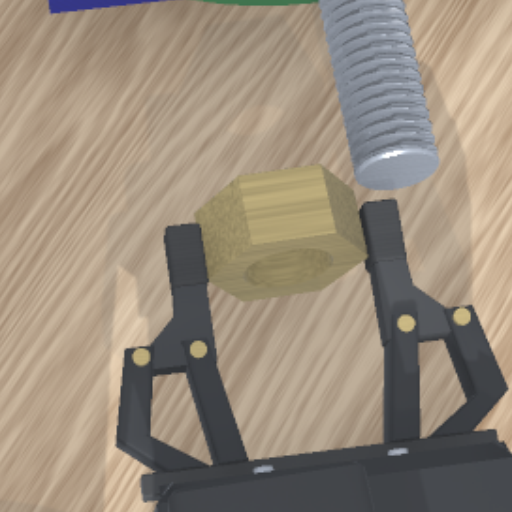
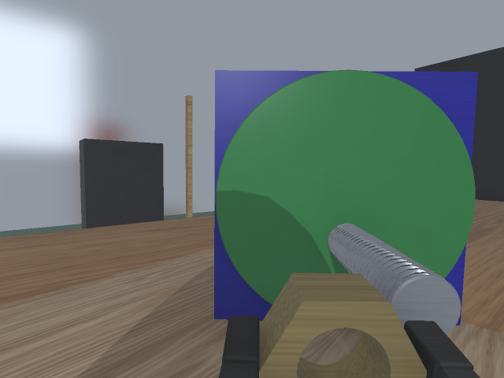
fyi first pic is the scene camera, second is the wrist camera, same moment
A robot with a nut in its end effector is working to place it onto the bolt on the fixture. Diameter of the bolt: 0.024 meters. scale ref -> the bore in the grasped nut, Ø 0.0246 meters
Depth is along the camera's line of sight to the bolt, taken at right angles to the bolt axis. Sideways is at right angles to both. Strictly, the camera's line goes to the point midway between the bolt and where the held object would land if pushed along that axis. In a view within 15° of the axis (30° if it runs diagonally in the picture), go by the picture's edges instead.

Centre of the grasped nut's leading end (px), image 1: (273,200)
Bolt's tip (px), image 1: (397,172)
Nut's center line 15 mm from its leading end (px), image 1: (284,250)
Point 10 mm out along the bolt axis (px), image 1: (405,205)
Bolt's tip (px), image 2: (426,309)
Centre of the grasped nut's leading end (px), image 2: (324,329)
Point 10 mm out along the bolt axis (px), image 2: (446,326)
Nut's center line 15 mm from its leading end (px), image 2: (337,359)
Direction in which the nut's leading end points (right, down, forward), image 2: [0.00, -0.07, 1.00]
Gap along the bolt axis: 0.7 mm
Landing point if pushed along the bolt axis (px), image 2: (323,328)
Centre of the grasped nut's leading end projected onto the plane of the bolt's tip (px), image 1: (273,198)
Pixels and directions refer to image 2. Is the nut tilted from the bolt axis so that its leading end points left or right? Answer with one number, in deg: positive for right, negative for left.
-1
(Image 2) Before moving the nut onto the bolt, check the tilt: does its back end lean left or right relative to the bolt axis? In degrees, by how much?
1° right
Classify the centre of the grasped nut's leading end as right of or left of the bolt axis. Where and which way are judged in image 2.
Left
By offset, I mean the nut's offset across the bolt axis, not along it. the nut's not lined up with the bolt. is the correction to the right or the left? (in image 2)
to the right
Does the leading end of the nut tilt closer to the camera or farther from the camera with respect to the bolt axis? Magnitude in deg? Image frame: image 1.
0°
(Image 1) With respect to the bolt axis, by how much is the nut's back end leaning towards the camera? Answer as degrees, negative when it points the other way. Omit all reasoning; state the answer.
0
